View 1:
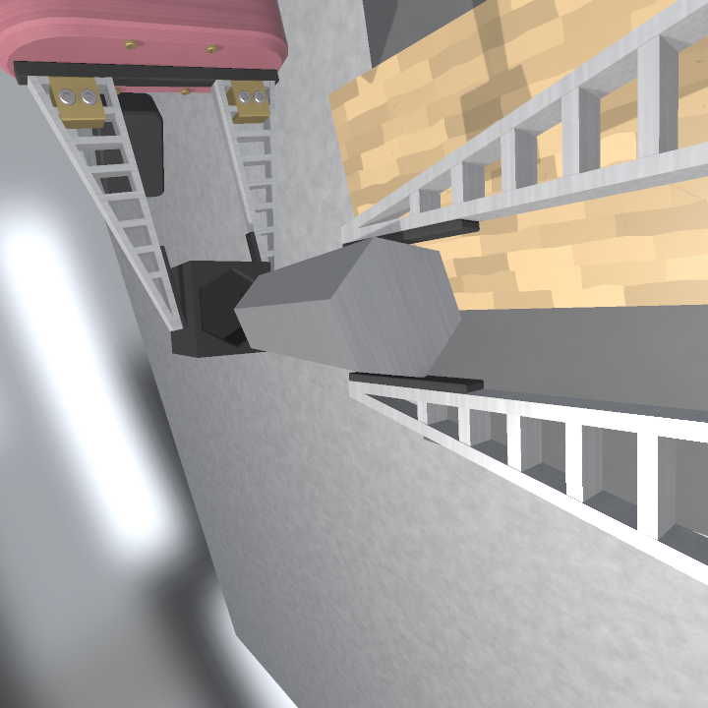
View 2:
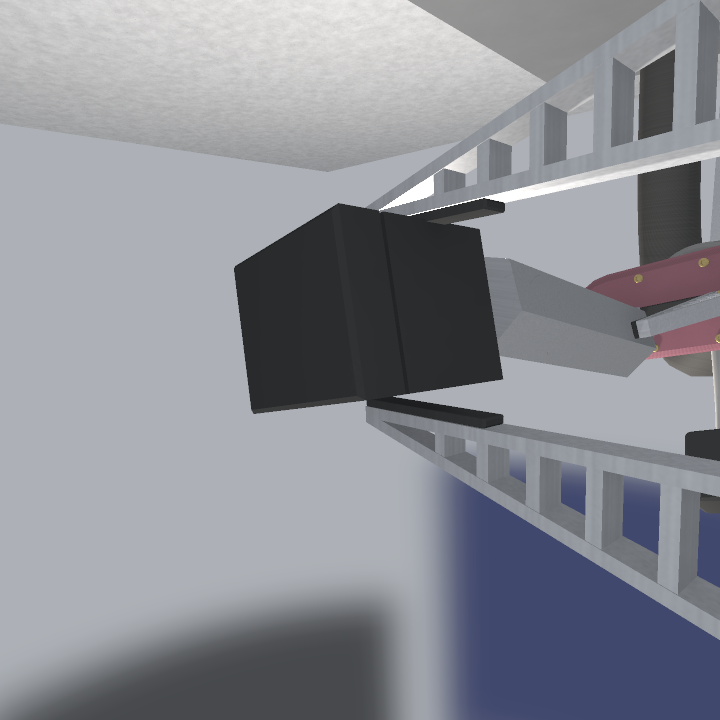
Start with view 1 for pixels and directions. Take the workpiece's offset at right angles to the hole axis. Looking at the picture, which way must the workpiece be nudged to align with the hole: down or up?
Up
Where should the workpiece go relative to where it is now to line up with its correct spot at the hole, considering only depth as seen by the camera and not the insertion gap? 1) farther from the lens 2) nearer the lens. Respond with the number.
2
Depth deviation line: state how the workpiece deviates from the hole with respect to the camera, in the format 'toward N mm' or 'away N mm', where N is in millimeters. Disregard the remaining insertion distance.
away 6.1 mm
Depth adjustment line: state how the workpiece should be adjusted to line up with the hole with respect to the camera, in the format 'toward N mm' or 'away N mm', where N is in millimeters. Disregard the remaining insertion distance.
toward 6.1 mm
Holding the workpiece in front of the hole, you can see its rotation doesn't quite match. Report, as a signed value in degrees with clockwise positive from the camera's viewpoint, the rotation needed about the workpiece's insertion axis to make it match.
+20.3 degrees
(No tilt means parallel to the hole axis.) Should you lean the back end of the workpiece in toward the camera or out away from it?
away
